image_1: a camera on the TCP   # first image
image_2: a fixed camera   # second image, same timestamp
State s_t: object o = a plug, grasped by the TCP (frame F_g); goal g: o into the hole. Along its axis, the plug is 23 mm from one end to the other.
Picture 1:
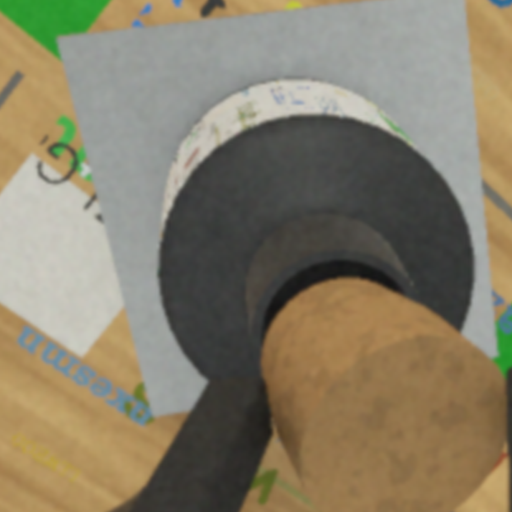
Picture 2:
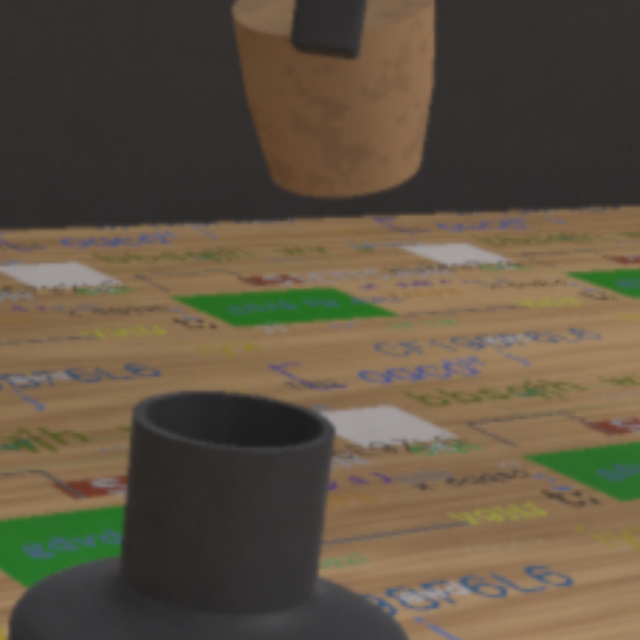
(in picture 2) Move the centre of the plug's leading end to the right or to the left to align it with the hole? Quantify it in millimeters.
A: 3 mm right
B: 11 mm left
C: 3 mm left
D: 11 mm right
B

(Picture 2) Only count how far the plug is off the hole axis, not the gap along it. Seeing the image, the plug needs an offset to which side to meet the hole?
The left

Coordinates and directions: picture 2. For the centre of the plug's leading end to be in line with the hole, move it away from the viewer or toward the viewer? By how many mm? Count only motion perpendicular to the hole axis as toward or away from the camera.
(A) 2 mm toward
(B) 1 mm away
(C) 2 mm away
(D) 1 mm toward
A

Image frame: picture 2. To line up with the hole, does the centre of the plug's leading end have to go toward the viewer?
yes

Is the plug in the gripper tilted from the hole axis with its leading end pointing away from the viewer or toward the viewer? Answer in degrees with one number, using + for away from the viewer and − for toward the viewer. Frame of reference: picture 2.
13

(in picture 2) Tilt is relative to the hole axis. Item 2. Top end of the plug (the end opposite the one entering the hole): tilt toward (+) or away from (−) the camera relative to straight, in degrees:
13°
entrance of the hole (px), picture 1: (340, 336)
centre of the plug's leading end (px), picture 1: (337, 352)
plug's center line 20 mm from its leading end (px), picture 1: (400, 429)
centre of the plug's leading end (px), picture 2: (345, 166)
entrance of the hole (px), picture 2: (234, 419)
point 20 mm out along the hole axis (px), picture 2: (248, 278)
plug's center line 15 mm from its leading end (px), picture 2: (337, 58)
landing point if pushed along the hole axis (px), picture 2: (315, 424)
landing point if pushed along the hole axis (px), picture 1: (312, 271)

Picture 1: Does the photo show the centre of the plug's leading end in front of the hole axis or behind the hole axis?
in front

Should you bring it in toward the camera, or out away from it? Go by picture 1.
Out away from it
